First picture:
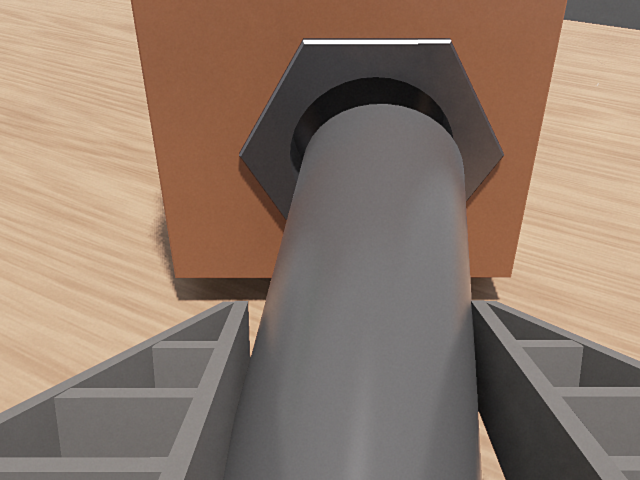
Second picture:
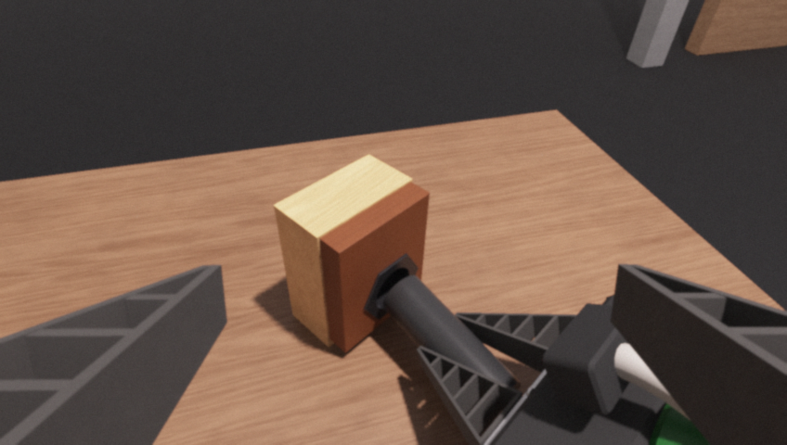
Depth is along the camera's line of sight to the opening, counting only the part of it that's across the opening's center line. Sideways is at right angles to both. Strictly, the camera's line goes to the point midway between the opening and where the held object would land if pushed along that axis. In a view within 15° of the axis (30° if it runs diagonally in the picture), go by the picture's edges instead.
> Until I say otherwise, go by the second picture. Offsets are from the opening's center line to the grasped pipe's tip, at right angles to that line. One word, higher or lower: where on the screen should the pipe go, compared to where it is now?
lower
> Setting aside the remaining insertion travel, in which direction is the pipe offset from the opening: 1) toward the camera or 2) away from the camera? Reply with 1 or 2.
2
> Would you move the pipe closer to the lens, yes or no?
Yes
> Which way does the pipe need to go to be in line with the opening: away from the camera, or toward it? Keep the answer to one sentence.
It needs to go toward the camera.
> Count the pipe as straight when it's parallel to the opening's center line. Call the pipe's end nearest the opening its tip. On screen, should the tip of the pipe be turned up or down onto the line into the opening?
down
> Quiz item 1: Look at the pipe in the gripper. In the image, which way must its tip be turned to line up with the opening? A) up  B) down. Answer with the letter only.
B
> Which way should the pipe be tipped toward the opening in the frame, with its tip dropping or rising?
dropping
